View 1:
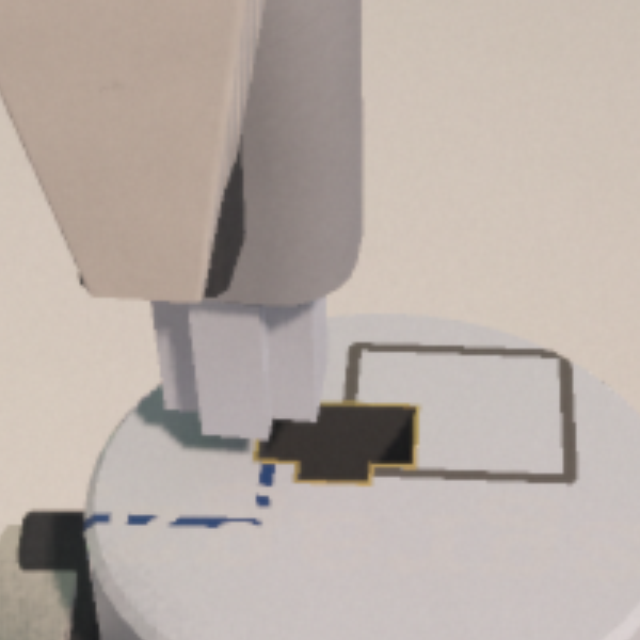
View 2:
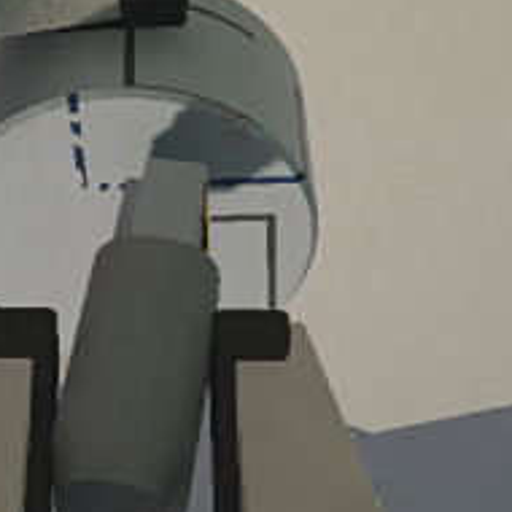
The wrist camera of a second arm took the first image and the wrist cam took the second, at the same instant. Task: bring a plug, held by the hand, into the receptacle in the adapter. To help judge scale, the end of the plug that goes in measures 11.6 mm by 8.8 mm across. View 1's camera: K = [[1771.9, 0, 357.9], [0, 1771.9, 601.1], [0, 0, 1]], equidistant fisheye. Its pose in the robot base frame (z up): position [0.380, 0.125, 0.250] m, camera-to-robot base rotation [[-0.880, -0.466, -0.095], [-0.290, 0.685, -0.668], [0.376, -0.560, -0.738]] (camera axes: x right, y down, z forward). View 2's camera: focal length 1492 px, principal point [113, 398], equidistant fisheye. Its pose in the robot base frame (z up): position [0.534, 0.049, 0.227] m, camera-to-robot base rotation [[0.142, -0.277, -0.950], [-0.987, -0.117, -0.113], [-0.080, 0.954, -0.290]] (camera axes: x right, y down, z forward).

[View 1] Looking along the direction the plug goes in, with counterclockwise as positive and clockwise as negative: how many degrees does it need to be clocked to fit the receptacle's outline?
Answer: 4.1°

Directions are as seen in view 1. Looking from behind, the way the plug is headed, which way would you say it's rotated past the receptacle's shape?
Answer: Clockwise.

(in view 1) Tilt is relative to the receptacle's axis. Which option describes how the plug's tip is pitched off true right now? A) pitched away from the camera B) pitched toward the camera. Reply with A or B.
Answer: A

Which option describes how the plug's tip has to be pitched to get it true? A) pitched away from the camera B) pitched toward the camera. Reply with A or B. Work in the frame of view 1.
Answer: B

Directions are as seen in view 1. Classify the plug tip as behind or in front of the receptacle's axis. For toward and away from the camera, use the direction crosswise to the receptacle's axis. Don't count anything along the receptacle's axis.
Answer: behind
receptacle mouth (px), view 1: [337, 433]
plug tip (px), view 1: [247, 385]
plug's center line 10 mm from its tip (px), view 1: [239, 292]
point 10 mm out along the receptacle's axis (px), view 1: [336, 330]
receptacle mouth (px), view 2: [177, 215]
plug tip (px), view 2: [175, 197]
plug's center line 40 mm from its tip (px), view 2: [118, 482]
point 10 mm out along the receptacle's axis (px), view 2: [178, 276]
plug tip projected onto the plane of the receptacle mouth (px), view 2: [175, 172]
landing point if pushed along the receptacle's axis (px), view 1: [250, 429]

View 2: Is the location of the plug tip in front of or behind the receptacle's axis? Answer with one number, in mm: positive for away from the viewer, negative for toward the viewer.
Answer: -7

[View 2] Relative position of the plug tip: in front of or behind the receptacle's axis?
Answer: in front
